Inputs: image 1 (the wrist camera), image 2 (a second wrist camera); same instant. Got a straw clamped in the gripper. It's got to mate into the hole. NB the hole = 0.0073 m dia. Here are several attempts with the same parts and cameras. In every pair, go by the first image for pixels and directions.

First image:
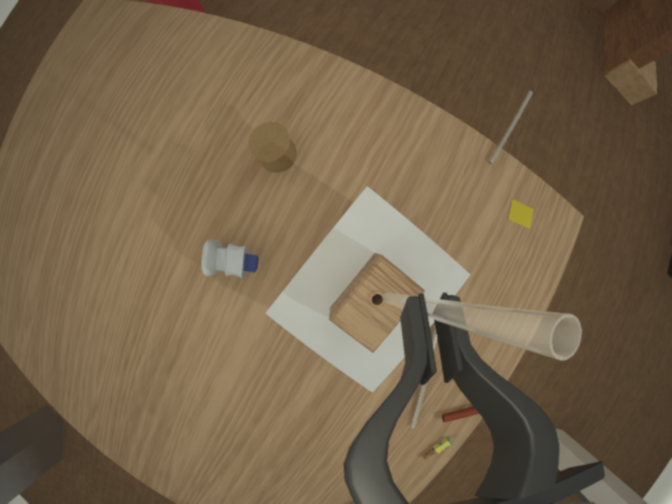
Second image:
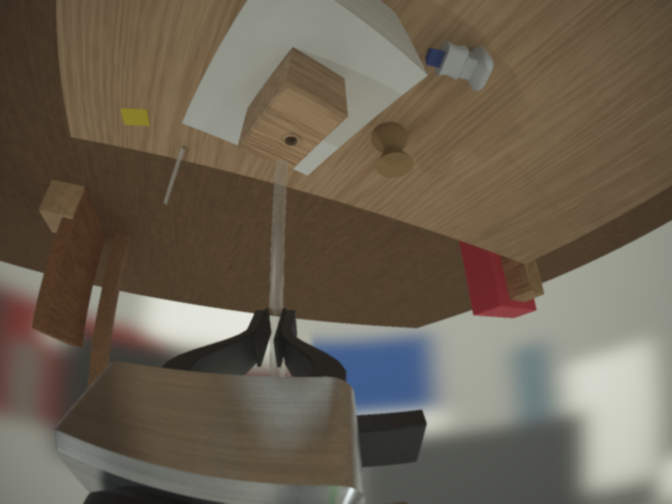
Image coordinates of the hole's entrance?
(377, 299)

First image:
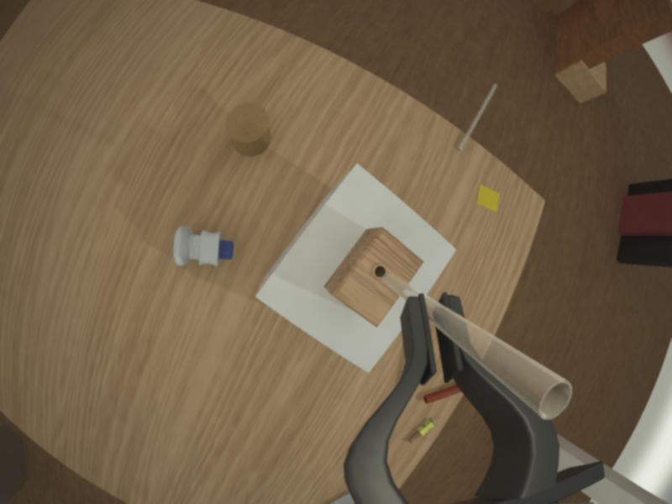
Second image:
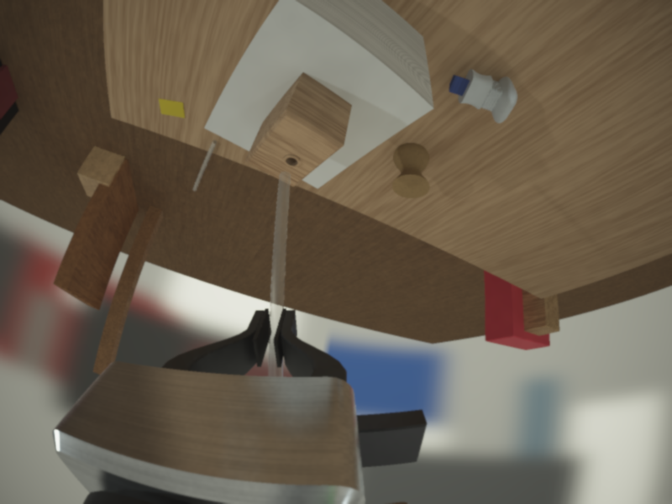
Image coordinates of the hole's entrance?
(380, 271)
